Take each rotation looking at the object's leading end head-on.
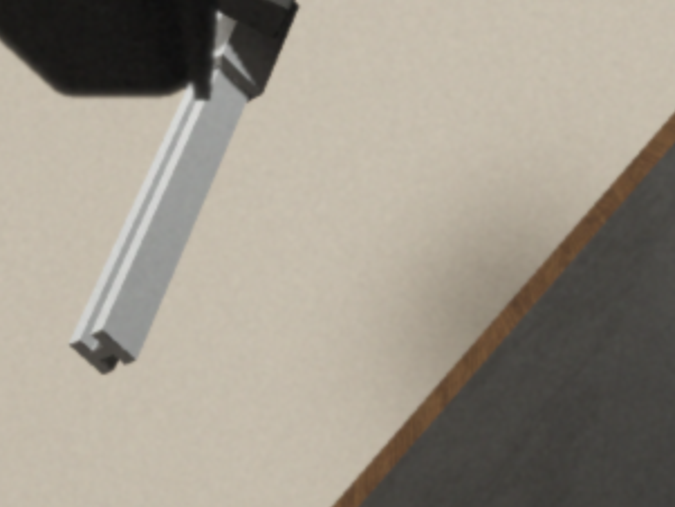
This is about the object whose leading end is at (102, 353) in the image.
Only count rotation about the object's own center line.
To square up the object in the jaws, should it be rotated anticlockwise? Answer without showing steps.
Yes
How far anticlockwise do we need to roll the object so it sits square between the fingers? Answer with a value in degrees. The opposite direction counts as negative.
+25.2
